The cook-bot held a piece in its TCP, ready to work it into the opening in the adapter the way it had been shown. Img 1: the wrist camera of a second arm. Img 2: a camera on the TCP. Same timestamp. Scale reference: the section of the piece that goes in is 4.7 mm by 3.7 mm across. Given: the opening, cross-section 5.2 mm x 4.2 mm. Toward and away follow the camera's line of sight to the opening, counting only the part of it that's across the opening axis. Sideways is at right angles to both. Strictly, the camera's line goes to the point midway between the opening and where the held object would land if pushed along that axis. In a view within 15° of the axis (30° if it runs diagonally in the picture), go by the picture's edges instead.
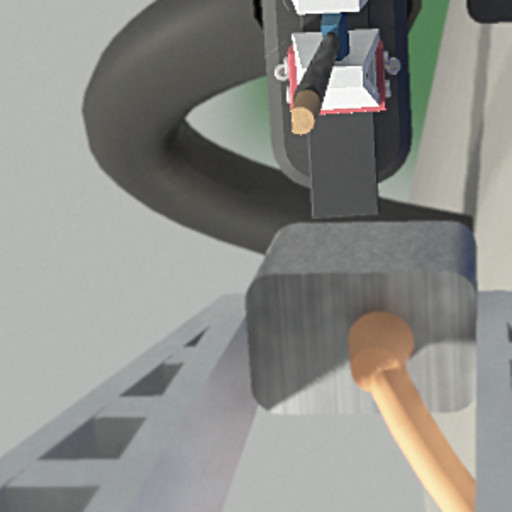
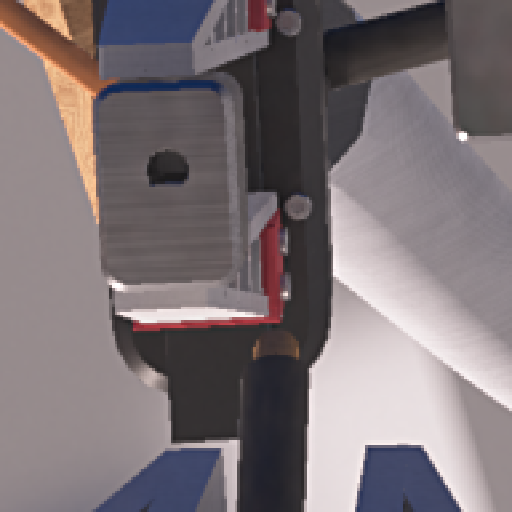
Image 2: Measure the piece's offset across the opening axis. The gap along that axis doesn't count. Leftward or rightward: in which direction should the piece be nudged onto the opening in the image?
Leftward
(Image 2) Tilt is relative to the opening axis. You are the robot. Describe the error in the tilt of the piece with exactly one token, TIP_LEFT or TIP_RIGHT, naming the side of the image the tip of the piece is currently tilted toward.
TIP_LEFT
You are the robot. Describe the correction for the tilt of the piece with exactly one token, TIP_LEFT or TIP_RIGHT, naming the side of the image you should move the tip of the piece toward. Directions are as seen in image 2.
TIP_RIGHT
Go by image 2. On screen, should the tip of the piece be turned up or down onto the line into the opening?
down
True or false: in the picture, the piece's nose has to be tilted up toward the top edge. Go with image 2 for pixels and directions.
False
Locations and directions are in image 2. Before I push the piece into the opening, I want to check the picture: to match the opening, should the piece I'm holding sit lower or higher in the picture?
higher
